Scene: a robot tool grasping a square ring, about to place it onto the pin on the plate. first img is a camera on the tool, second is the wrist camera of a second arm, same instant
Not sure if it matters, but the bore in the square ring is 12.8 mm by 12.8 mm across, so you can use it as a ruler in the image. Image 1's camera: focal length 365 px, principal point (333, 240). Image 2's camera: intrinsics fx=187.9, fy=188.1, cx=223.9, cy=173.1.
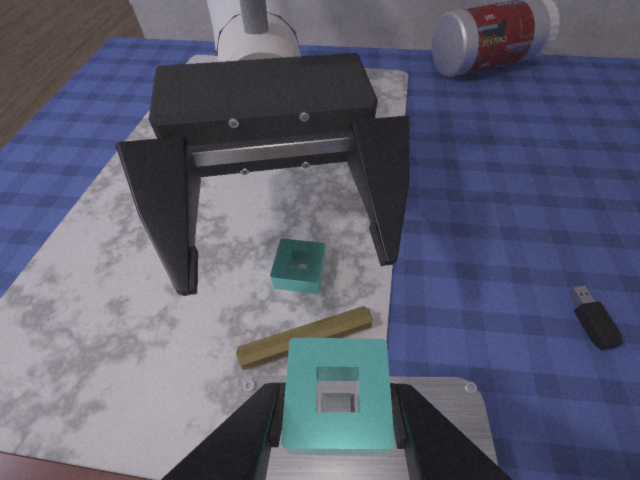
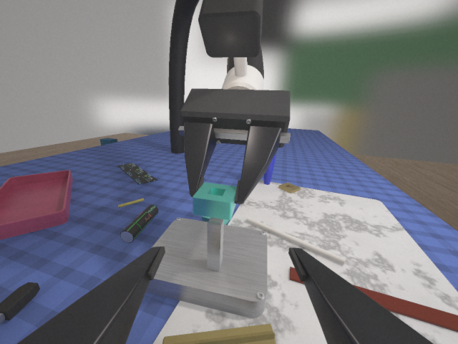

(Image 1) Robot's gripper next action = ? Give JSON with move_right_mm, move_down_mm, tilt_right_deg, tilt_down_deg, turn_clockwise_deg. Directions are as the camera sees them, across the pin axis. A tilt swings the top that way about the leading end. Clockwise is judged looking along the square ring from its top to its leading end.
{"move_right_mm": 0.0, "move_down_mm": 0.3, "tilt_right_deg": 0, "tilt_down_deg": 0, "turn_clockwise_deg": 0}
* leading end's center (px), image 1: (337, 401)
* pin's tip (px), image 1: (337, 410)
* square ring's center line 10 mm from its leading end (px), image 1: (337, 393)
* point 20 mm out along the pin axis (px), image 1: (338, 395)
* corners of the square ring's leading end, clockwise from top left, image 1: (294, 354), (381, 354), (388, 456), (286, 455)
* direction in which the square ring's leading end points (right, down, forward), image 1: [0.01, 0.60, 0.80]
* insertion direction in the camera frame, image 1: [0.01, 0.60, 0.80]
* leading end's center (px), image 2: (216, 207)
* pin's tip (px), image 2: (215, 219)
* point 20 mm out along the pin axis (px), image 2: (216, 198)
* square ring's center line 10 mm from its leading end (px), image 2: (216, 197)
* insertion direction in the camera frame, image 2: [-0.04, 0.94, 0.35]
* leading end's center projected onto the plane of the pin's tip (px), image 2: (215, 219)
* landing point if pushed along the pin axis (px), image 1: (337, 409)
